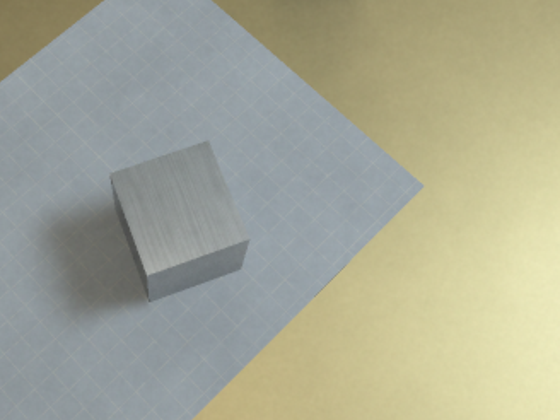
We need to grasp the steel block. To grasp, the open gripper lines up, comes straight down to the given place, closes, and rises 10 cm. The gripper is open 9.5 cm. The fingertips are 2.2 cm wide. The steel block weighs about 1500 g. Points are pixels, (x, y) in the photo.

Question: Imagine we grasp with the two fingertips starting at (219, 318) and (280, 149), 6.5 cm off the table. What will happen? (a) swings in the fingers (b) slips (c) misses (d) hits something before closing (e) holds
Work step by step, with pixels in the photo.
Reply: Way in: clear.
Between the pads: nothing. They close 0.8 cm short of it.
Answer: c
